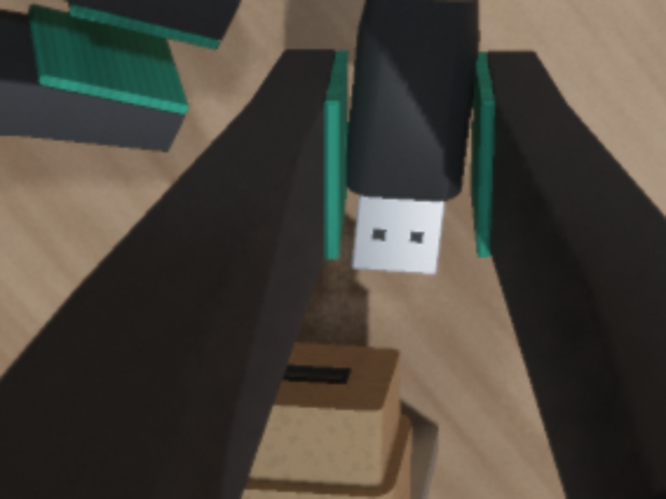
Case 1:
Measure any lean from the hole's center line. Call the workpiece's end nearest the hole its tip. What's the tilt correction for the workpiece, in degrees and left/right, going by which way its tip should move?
5° right
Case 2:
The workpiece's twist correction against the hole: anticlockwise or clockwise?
The twist correction is clockwise.
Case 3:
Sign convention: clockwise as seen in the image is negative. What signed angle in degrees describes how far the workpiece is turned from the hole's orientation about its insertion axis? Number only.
9
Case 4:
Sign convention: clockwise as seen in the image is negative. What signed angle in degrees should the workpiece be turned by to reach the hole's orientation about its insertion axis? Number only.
-9
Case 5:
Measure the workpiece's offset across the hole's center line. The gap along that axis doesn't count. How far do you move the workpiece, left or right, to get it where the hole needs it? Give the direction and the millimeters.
12 mm left
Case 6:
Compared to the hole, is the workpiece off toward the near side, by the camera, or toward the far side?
Toward the near side, 12 mm.
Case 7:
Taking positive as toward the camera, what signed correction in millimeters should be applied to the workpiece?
-12 mm
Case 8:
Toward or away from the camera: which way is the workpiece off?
Toward the camera
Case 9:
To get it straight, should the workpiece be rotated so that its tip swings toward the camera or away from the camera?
Toward the camera
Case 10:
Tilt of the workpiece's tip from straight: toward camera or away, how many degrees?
Away, 3°
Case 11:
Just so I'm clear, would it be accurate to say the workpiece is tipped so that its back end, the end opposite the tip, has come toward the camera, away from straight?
Yes
